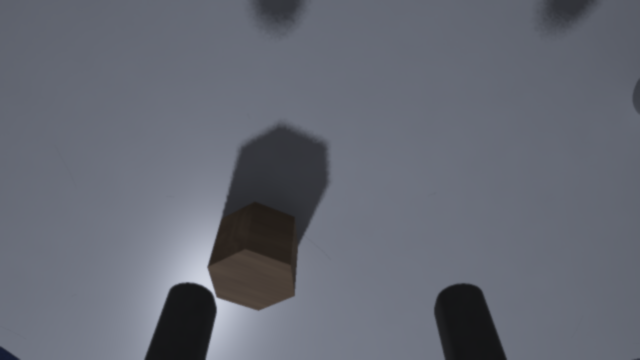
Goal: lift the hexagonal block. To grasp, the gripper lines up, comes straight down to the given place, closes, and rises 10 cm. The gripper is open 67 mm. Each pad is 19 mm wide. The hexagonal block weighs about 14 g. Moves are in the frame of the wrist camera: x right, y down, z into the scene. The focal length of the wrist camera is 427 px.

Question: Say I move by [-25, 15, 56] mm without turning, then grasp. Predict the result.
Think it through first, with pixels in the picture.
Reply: Open fingertips: [190, 298] and [344, 299]
Their height above the table: 17 mm
Way in: clear.
The fingers overlap it by 9 mm from their tips.
They only catch its edge, so the first finger pushes it aside.
Answer: A finger catches its edge, and pushes it aside.

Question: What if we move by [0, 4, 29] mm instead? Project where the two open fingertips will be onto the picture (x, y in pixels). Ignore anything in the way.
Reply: [235, 289] and [413, 290]

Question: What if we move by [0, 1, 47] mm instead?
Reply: [243, 272] and [404, 273]
